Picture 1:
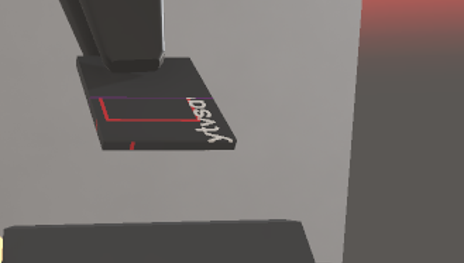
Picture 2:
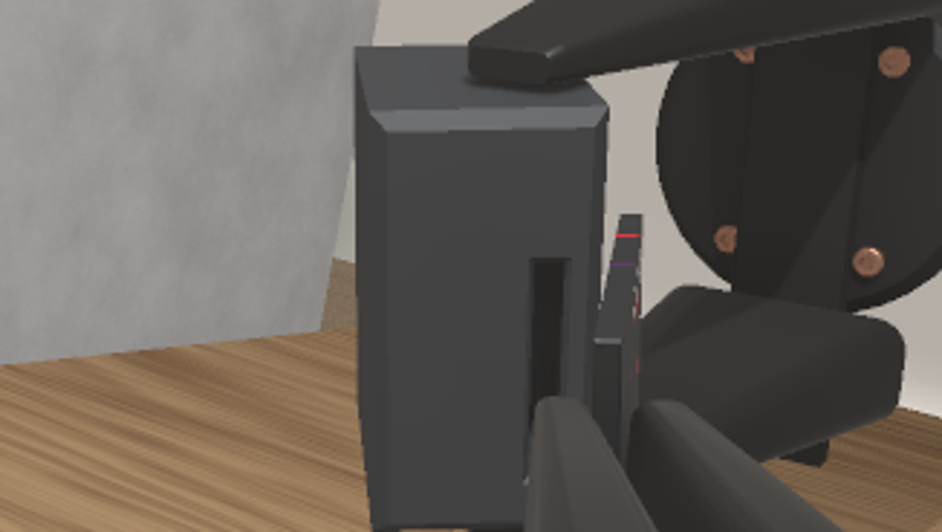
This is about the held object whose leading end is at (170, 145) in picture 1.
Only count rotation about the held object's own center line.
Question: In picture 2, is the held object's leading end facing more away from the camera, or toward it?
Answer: away

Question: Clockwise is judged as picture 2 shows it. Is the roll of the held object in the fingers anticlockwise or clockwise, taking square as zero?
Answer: anticlockwise

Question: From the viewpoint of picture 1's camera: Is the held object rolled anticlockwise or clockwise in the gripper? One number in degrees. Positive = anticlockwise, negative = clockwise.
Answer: -5
